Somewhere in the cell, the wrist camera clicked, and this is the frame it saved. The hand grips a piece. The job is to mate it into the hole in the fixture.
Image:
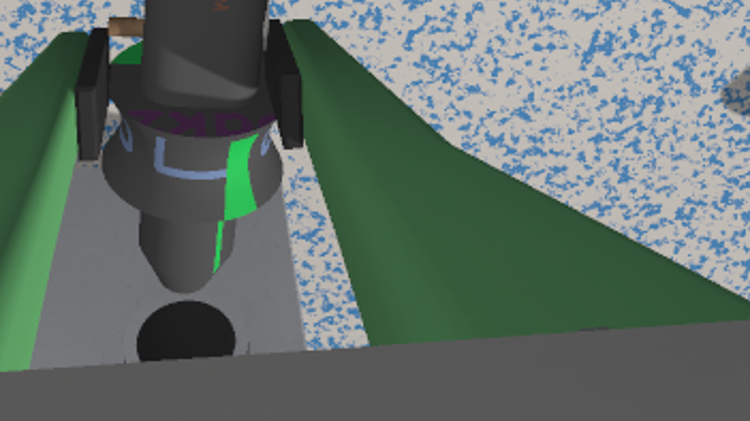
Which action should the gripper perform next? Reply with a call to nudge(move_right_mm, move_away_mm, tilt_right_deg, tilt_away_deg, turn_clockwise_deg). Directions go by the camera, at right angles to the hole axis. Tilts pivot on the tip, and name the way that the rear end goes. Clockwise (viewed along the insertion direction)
nudge(-0.1, -2.9, -6, -5, 0)
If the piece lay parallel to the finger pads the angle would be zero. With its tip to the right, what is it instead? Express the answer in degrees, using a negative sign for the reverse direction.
-6
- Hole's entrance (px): [186, 341]
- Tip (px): [183, 275]
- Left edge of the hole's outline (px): [136, 345]
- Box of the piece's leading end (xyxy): [158, 257, 208, 293]
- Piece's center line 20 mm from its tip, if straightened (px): [178, 168]
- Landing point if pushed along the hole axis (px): [186, 324]
